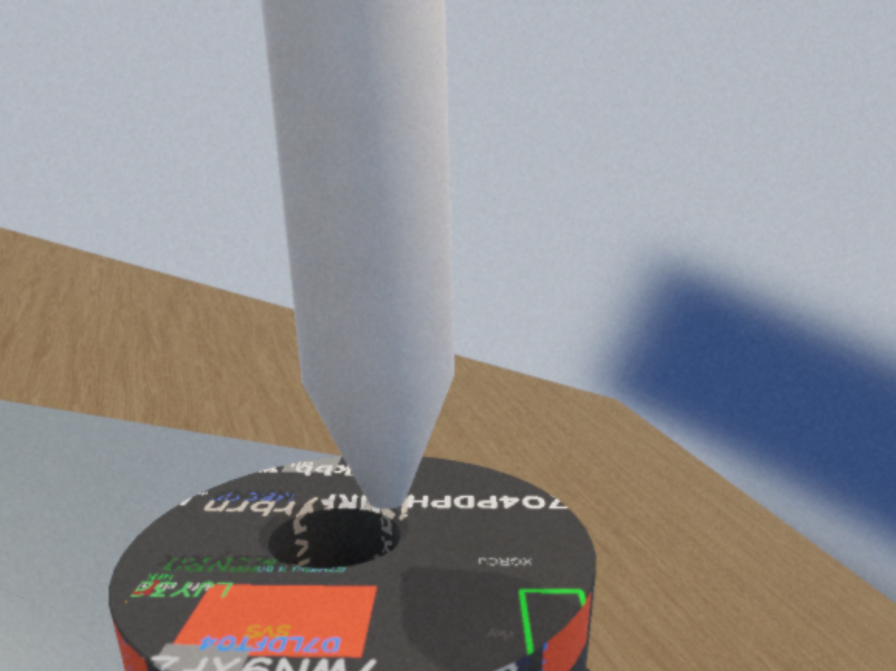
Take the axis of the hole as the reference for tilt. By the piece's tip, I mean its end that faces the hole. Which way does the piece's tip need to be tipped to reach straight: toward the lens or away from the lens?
Away from the lens, by 3°.
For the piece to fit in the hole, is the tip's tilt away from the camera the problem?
No
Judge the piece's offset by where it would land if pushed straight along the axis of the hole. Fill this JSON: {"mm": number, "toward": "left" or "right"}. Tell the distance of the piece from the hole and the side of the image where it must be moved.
{"mm": 7.6, "toward": "left"}
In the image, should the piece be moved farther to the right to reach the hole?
No
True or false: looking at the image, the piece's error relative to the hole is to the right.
True
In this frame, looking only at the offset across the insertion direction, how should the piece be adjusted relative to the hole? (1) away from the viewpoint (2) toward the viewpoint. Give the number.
1
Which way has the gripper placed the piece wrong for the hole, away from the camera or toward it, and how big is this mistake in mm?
Toward the camera, 9.7 mm.
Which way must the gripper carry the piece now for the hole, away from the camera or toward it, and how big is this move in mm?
Away from the camera, 9.7 mm.
